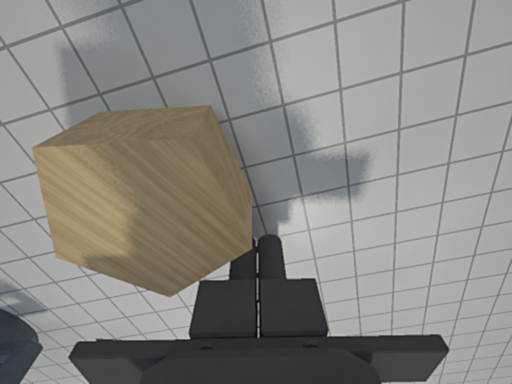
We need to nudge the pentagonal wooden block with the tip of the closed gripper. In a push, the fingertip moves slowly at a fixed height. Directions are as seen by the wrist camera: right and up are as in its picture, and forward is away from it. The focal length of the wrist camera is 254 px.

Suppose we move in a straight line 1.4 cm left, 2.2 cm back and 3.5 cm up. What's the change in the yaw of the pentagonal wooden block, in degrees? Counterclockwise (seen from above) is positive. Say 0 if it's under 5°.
21

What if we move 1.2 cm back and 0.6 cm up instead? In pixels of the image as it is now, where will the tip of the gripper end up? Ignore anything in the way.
[257, 240]

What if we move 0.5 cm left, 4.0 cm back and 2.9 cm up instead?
[244, 197]

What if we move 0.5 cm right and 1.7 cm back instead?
[266, 254]

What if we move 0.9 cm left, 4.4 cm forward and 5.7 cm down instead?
[245, 311]
